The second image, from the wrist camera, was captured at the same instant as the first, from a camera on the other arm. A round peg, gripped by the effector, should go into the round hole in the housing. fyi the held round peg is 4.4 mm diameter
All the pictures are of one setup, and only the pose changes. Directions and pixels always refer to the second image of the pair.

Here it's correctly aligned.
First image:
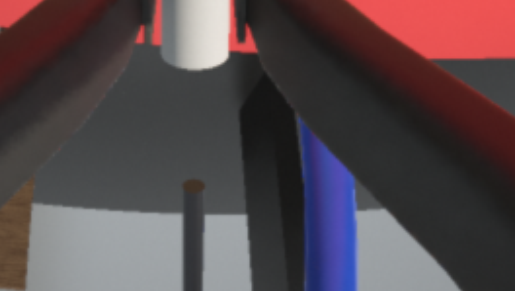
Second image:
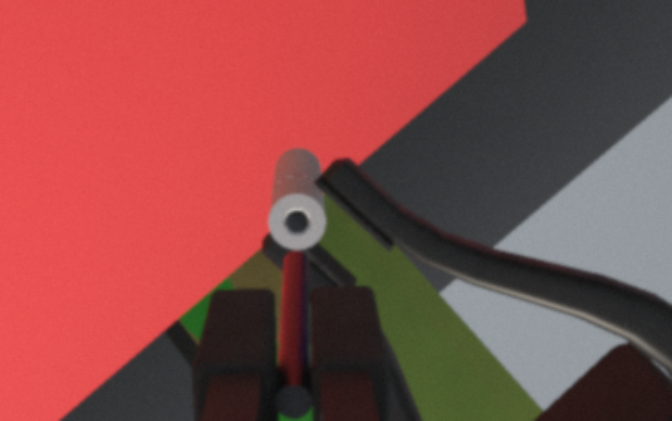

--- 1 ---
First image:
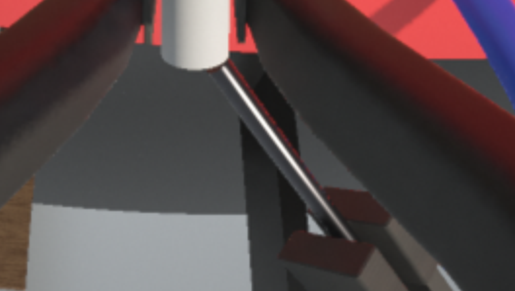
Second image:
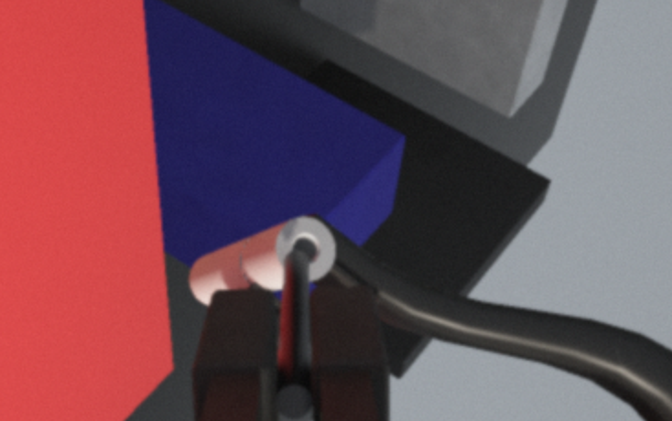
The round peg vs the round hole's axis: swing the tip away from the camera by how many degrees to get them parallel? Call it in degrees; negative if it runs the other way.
-28.7
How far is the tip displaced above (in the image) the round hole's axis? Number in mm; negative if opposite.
-1.7
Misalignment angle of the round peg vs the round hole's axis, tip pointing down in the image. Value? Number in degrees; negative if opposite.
-14.7
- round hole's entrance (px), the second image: [305, 249]
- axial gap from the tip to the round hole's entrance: 2.5 mm

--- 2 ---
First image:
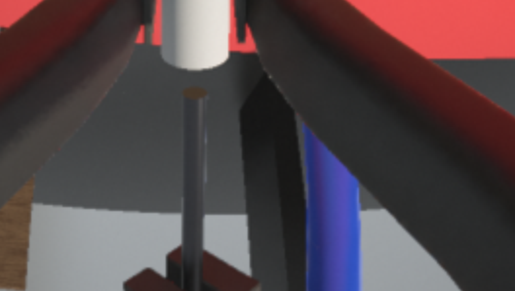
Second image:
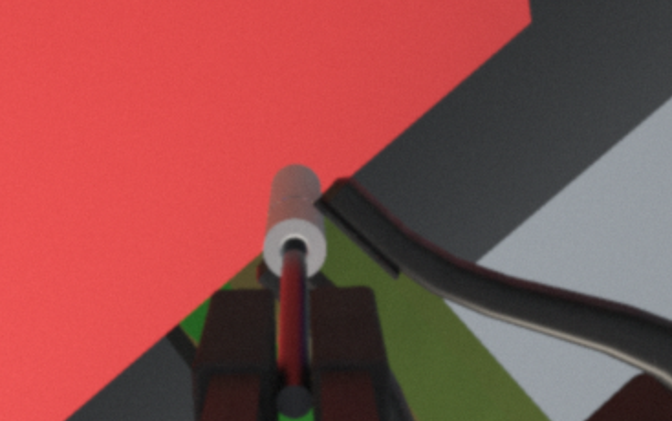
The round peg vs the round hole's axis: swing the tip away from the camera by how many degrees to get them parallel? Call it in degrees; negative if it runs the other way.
0.0
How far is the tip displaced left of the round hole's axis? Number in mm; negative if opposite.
0.0
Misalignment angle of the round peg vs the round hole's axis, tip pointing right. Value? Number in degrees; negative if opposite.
-0.4
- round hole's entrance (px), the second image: [294, 249]
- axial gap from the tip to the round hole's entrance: 7.9 mm

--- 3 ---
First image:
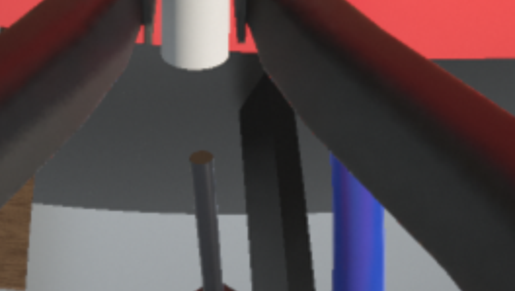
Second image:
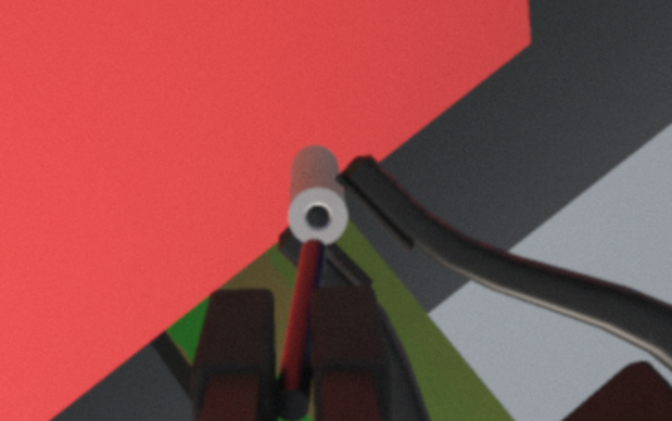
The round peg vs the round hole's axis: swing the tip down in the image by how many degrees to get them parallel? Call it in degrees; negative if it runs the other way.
+3.3
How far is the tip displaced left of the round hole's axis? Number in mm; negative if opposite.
+0.9
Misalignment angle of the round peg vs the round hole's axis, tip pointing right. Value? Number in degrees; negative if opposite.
+3.2
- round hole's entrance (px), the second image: [317, 216]
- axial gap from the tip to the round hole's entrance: 22.4 mm

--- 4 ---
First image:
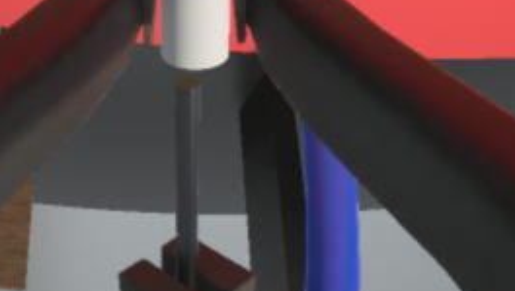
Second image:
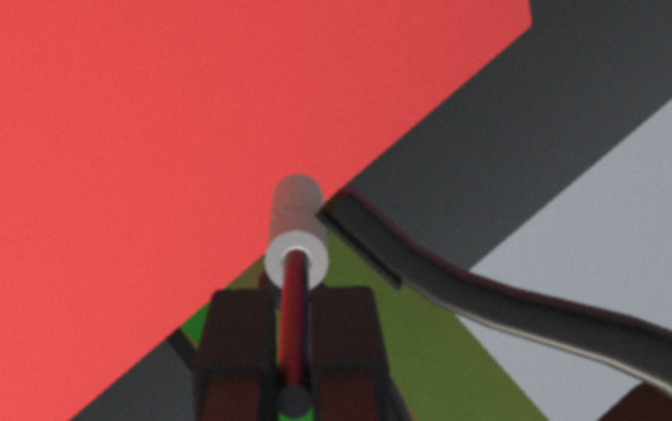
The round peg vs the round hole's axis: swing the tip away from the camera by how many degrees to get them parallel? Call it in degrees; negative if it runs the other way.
0.0
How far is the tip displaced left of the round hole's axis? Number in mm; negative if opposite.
0.0
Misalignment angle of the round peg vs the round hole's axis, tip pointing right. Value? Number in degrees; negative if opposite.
0.0
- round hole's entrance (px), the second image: [296, 261]
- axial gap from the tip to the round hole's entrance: 6.5 mm

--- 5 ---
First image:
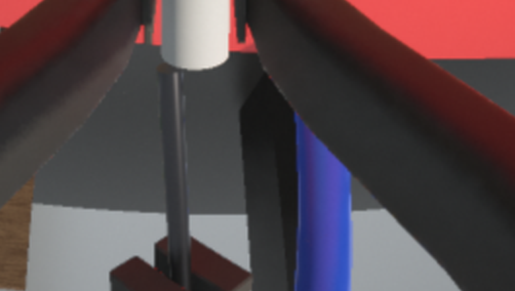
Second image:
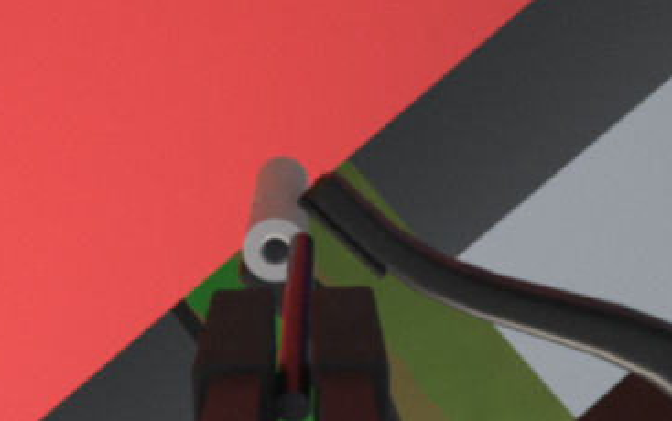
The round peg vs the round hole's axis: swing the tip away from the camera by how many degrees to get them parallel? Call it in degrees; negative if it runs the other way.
+2.3
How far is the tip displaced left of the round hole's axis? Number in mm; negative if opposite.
-4.5
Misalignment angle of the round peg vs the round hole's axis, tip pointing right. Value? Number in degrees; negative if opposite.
+0.4
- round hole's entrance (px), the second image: [275, 250]
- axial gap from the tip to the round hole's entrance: 1.6 mm
